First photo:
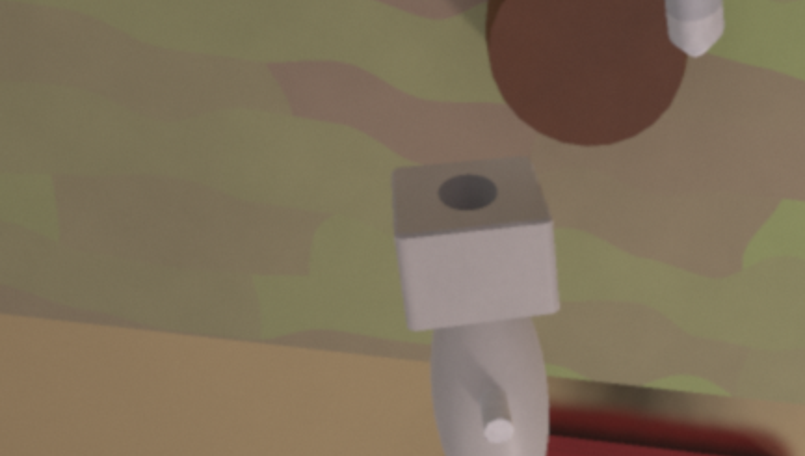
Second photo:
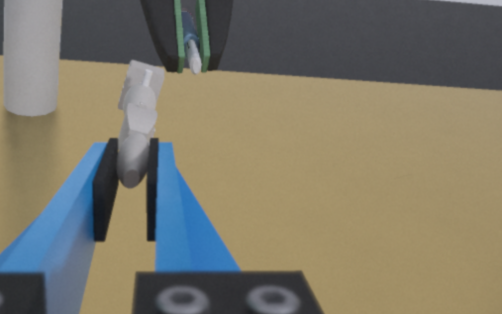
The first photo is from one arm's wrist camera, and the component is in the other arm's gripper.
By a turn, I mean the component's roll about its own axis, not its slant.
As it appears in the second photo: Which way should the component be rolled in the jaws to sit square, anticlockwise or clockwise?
Anticlockwise
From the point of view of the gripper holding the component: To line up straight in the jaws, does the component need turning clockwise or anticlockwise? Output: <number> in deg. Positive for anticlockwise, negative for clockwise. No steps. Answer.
17
